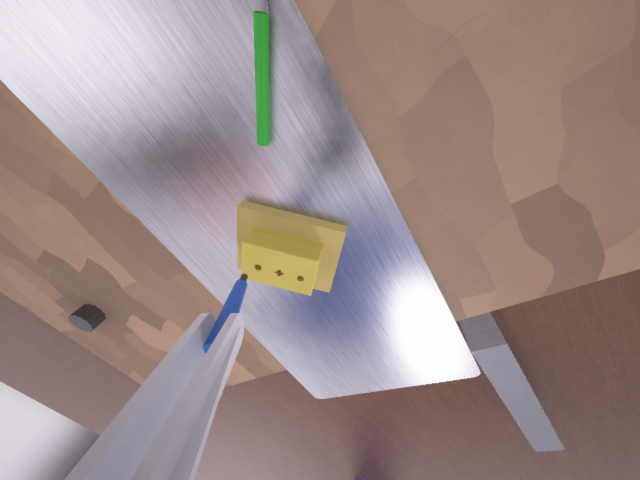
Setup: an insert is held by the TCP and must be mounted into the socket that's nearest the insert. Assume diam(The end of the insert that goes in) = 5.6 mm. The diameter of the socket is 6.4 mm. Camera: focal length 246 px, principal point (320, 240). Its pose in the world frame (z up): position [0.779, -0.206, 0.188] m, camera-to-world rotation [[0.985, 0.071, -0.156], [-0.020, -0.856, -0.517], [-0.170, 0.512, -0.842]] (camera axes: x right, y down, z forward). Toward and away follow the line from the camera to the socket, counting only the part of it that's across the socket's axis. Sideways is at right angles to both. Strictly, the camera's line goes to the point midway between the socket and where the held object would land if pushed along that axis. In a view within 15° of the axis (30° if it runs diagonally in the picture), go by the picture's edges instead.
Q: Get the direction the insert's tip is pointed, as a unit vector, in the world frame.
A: [-0.15, 0.06, -0.99]
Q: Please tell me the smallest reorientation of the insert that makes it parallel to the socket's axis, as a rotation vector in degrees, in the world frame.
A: [-3, -9, 0]
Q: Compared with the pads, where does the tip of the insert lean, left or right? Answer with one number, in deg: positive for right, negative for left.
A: 2
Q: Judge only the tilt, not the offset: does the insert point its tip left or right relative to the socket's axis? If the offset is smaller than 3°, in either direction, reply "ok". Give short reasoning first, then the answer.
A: Tip at (244, 276)
30 mm back along its center line: (232, 306)
If it were straight, that would be at (225, 304)
The difference has a component of 7.0 px right
At about 1.5 px/mm, that's 7.0 / 1.5 = 4.7 mm
Its back end leans asin(4.7 / 30) = 9° that way, so its tip points left
Final answer: left
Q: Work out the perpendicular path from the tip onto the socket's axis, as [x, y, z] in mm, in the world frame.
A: [5.2, -1.5, 0.0]
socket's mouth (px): (257, 267)
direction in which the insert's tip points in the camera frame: [0.02, -0.57, 0.82]
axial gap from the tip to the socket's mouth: 13.5 mm
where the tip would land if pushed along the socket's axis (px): (251, 265)
